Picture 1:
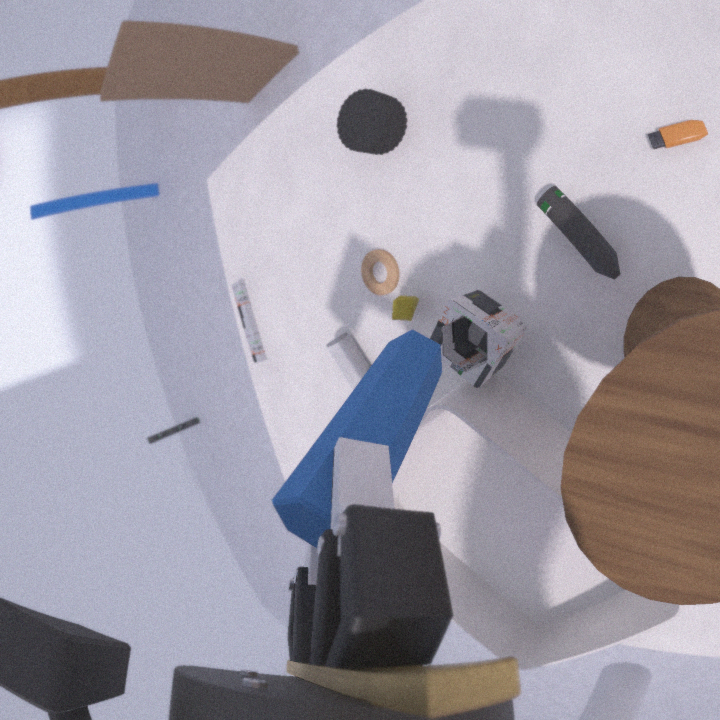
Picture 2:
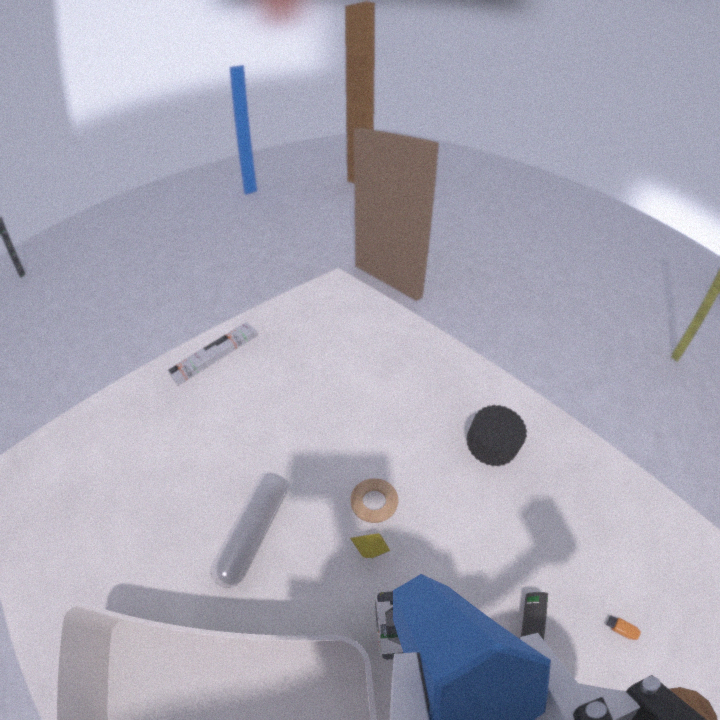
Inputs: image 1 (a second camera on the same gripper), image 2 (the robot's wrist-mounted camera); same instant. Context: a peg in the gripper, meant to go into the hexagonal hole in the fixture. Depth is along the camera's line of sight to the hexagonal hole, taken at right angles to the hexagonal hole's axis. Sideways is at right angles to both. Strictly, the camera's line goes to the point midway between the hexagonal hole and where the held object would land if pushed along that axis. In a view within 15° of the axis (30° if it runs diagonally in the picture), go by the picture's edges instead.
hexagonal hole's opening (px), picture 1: (464, 344)
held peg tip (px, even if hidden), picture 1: (416, 355)
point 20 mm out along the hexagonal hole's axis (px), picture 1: (445, 355)
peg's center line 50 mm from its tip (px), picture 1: (376, 424)
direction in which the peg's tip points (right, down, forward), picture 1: [0.41, -0.50, 0.77]
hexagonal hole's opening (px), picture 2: (412, 622)
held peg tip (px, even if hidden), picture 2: (420, 602)
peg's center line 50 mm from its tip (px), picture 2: (445, 637)
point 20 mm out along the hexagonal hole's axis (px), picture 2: (417, 620)
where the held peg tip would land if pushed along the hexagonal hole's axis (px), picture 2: (410, 609)
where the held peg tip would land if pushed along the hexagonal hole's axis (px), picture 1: (453, 336)

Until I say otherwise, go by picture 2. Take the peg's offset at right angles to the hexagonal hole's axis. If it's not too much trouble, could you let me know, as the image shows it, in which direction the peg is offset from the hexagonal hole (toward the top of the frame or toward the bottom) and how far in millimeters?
Toward the top of the frame, 7.6 mm

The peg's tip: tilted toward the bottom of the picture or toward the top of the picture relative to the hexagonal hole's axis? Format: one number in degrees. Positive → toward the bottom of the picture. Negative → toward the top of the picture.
-21

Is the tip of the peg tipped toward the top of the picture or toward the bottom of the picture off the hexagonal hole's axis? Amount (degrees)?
up, 21°

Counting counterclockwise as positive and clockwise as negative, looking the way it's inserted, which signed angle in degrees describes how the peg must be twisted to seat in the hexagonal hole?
4°

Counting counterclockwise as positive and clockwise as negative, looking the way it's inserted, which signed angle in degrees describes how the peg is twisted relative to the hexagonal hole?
-4°

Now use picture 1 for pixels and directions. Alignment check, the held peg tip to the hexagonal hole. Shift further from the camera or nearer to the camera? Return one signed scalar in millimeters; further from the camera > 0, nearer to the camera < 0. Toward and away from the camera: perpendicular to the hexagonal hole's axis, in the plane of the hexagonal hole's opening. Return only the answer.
-3.8

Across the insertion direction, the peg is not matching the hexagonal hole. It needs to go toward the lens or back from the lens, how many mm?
Toward the lens, 3.8 mm.
